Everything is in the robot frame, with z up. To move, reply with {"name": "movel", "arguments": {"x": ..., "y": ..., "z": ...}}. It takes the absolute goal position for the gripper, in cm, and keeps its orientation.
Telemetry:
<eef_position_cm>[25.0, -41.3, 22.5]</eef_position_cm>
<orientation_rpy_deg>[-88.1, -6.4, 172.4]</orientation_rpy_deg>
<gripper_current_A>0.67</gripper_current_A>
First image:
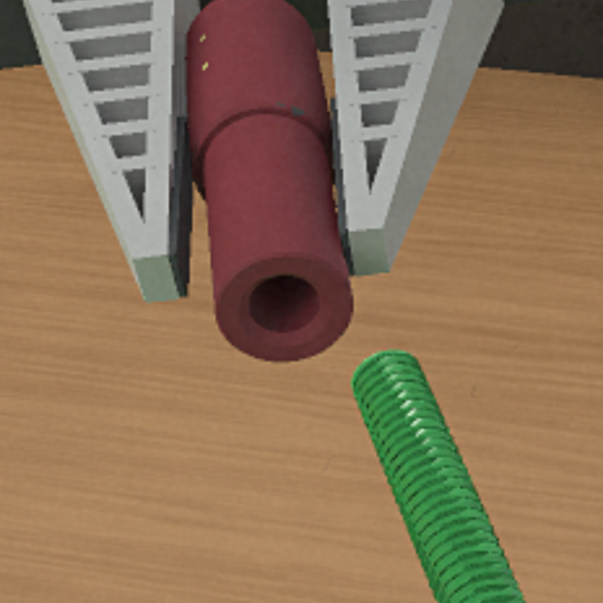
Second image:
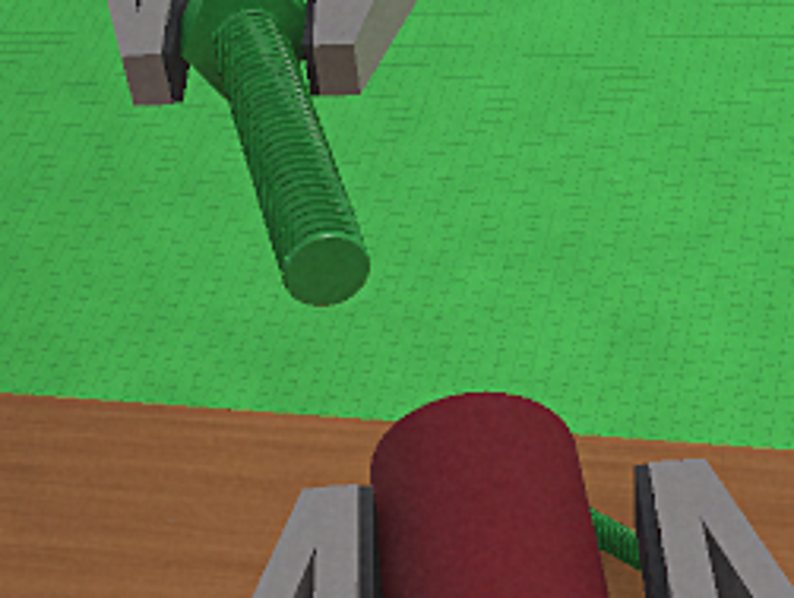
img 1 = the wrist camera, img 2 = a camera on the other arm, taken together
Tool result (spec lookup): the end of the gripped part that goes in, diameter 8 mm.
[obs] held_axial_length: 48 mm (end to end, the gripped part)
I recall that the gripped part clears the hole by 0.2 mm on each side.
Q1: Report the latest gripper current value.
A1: 0.67 A
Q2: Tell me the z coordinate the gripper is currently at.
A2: 22.5 cm
